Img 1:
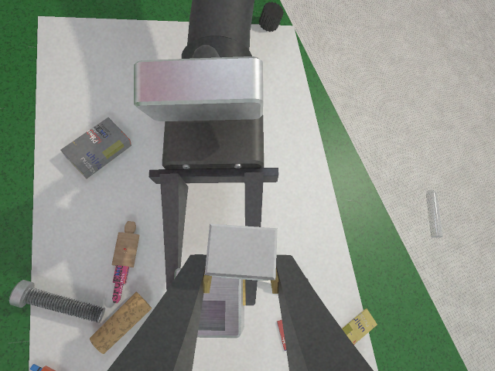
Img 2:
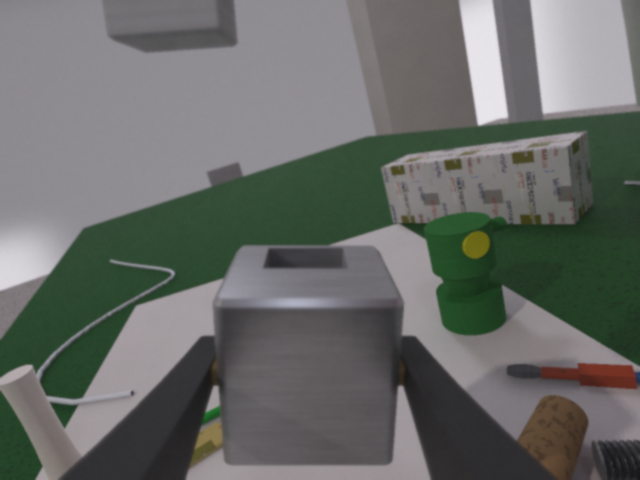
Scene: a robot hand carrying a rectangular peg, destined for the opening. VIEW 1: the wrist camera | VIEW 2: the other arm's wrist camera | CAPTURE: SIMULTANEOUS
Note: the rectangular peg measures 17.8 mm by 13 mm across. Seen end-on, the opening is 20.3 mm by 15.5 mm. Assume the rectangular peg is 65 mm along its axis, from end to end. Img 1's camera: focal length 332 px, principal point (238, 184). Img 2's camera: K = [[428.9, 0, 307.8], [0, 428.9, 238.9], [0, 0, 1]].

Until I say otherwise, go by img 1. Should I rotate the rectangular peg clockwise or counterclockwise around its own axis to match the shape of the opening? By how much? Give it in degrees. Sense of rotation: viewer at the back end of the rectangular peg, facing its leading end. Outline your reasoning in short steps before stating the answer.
Across its leading end, its midline runs from (222, 262) to (260, 265)
Matched to the opening, that would run from (222, 263) to (260, 263)
So it's rolled about 4° clockwise
So: Counterclockwise, 4°
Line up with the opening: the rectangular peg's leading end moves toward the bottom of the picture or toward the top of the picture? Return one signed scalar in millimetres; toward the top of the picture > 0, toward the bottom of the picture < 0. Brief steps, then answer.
Leading end at (241, 263), opening at (207, 315)
Gap along the axis ≈ 47.0 mm
Pushed straight in, it lands at (245, 271)
Its miss has a component of 43.7 px toward the top of the picture
Scale that way ≈ 1.85 px/mm
Offset = 43.7 / 1.85 = 23.6 mm
So: -23.6
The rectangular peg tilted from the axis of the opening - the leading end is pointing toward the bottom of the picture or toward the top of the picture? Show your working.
Leading end at (241, 263)
50 mm back along its center line: (241, 255)
If it were straight, that would be at (232, 247)
The difference has a component of 7.5 px toward the bottom of the picture
At about 3.38 px/mm, that's 7.5 / 3.38 = 2.2 mm
Its back end leans asin(2.2 / 50) = 3° that way, so its leading end points toward the top of the picture
So: Up
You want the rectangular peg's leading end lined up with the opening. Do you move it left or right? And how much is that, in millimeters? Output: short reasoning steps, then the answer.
Leading end at (241, 263), opening at (207, 315)
Gap along the axis ≈ 47.0 mm
Pushed straight in, it lands at (245, 271)
Its miss has a component of 38.0 px right
Scale that way ≈ 1.76 px/mm
Offset = 38.0 / 1.76 = 21.6 mm
So: Left, 21.6 mm
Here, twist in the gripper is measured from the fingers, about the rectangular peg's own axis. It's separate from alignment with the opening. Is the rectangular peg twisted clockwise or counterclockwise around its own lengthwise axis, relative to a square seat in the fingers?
Clockwise
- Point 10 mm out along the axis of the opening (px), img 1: (204, 316)
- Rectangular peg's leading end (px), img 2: (178, 43)
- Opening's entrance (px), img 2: (305, 257)
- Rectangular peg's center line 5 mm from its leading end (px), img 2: (174, 11)
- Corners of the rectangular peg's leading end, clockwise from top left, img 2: (114, 40), (216, 33), (233, 46), (146, 52)
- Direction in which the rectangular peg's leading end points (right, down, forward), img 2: [0.05, 0.97, 0.25]
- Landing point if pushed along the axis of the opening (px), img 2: (198, 296)
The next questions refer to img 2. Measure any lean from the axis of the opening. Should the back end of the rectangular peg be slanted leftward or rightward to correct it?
It should be slanted rightward.
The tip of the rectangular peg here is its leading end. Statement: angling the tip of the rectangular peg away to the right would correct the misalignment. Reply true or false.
false
